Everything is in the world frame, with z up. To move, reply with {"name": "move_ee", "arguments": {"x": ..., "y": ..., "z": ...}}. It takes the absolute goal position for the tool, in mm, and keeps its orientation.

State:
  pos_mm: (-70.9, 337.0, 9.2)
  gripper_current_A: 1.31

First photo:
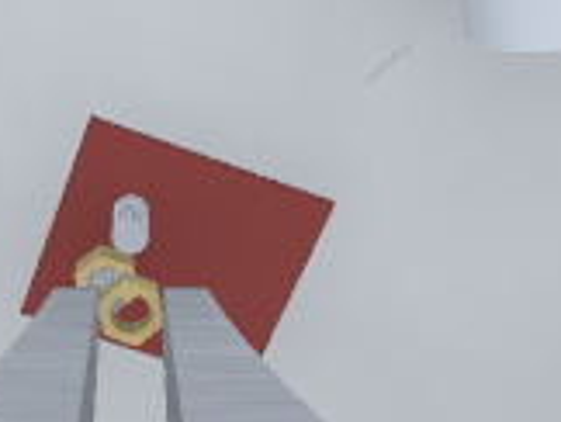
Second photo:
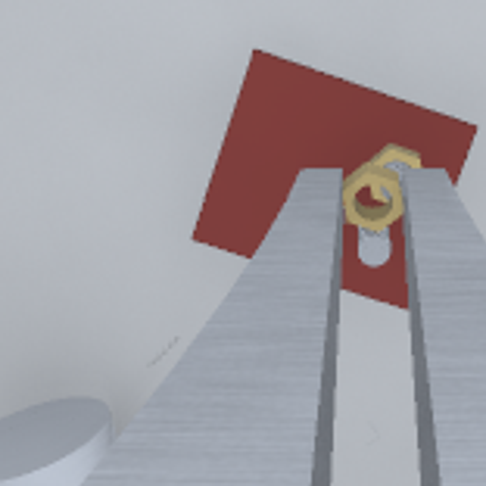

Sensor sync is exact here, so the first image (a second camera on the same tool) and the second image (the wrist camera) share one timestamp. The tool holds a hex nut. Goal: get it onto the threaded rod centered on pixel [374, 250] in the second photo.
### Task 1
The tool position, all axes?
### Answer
(-70.9, 337.0, 9.2)
